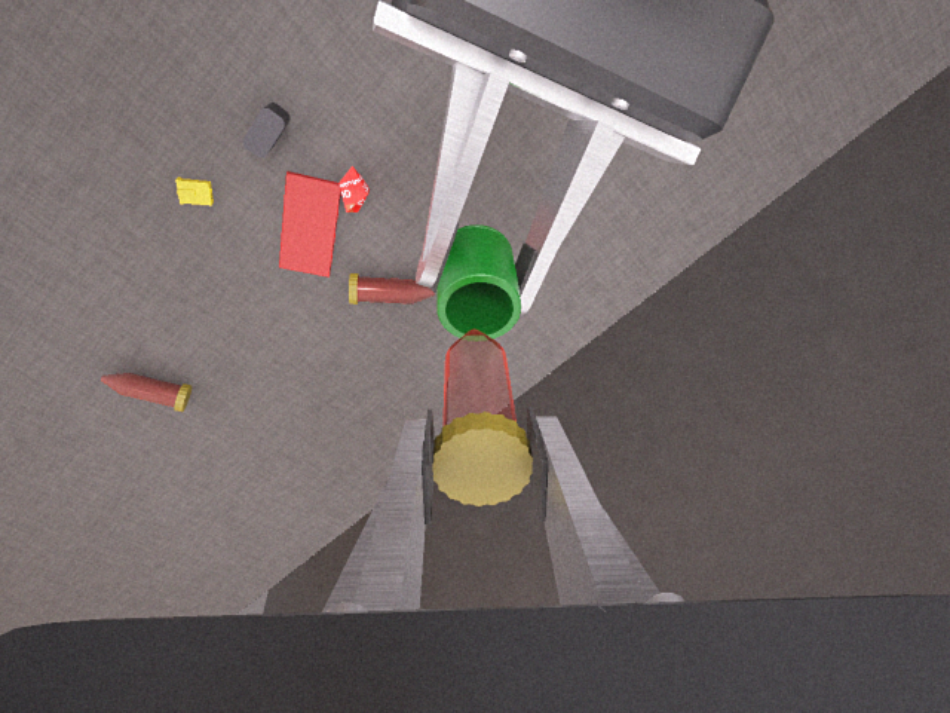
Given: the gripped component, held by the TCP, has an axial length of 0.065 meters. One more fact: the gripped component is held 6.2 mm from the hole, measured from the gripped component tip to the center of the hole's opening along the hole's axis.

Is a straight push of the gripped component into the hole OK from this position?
Not yet. Tilt the gripped component's tail end 12.3 deg away from the viewer, pivoting on its tip. Shift the gripped component 2 mm to the right and 6 mm toward the viewer. Then push it straight in.
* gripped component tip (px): [474, 335]
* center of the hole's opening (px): [479, 310]
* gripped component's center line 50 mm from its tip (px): [480, 429]
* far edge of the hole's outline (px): [481, 336]
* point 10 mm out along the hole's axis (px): [480, 329]
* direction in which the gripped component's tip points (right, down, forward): [-0.03, -0.51, 0.86]
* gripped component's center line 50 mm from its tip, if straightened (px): [481, 458]
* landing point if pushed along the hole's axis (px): [473, 323]
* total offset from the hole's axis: 6 mm
